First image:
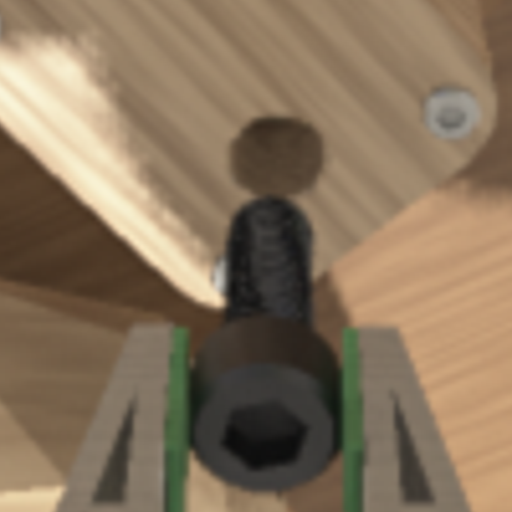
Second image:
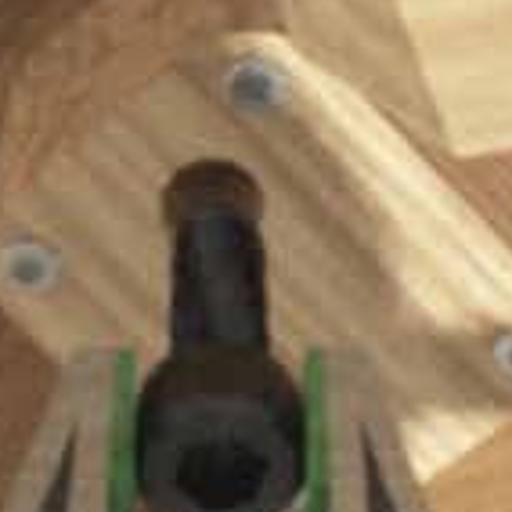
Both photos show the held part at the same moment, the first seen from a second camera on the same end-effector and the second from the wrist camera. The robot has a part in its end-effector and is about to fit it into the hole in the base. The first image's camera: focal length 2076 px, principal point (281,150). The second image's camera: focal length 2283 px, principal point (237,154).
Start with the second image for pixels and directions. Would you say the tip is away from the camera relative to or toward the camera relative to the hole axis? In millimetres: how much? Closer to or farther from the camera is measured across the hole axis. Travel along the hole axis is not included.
1.9 mm toward
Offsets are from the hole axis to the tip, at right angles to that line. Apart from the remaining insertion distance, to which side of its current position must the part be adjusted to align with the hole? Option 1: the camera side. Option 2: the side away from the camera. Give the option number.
2
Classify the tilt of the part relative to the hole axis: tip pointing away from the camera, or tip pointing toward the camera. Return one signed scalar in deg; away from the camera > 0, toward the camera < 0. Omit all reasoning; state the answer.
0
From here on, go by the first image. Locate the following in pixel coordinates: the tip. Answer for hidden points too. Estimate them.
(270,231)
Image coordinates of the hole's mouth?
(276,160)
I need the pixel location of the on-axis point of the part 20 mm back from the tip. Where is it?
(266,354)
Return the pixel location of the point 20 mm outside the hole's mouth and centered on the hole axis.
(276,271)
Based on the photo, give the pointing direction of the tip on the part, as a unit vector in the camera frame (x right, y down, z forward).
[0.01, -0.47, 0.88]
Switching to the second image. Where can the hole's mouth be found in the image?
(213,207)
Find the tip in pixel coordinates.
(218,246)
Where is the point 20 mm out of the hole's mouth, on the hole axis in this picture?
(210,332)
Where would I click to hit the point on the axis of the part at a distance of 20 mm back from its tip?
(219,383)
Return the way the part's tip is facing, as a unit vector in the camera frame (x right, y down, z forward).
[-0.01, -0.48, 0.88]
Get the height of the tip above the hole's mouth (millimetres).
10.0
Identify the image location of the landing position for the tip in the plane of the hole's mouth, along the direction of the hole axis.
(219,188)
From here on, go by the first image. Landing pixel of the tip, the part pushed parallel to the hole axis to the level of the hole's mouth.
(271,178)
